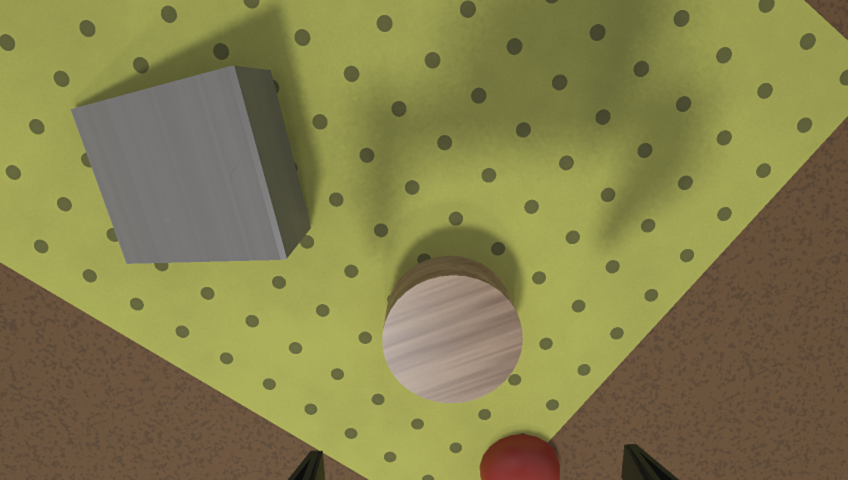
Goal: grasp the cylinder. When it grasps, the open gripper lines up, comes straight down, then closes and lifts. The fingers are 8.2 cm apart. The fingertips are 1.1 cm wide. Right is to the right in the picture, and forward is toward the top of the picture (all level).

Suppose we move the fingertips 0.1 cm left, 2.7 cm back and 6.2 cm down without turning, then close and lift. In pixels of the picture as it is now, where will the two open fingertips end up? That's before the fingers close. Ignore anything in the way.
(353, 418) and (557, 414)

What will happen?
The fingers miss it, and close on air.
